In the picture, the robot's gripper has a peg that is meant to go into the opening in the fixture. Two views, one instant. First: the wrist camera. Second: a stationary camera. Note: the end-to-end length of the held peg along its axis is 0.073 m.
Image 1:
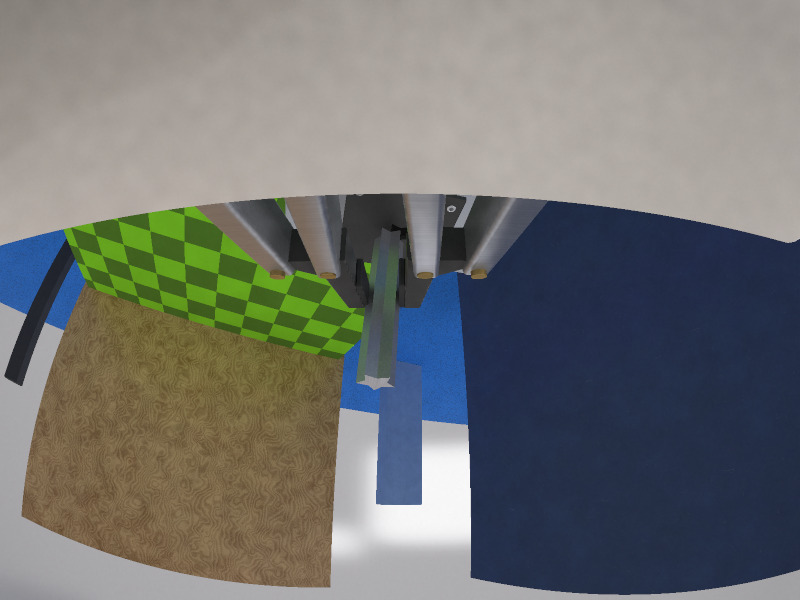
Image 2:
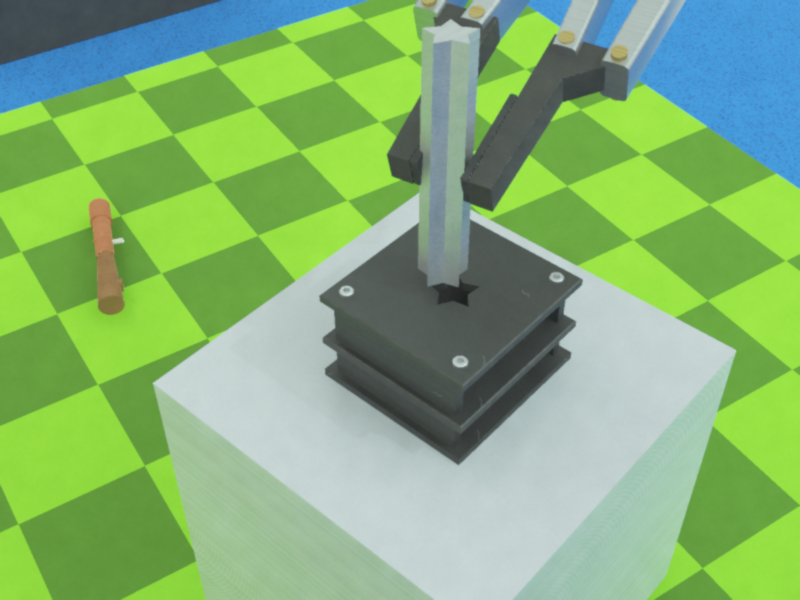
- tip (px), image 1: (389, 238)
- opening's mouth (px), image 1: (398, 234)
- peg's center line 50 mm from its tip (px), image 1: (380, 327)
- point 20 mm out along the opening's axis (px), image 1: (397, 266)
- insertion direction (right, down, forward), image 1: [0.02, -0.84, 0.54]
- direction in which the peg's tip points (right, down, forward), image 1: [0.05, -0.80, 0.59]
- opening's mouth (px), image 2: (453, 290)
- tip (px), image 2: (442, 273)
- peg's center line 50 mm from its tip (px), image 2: (448, 117)
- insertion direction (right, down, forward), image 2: [0.00, 0.72, 0.69]
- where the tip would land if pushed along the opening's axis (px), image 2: (442, 283)
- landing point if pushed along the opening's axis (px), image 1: (389, 232)

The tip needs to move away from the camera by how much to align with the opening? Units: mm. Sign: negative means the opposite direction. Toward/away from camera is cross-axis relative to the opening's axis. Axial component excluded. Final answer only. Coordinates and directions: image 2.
-2.8

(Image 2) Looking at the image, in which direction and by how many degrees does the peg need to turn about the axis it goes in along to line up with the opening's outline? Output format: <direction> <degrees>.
clockwise 4

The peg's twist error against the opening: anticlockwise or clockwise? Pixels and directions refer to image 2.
The twist error is anticlockwise.

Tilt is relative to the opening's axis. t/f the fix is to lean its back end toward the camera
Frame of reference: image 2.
true

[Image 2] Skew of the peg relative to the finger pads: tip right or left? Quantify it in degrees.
right, 3°
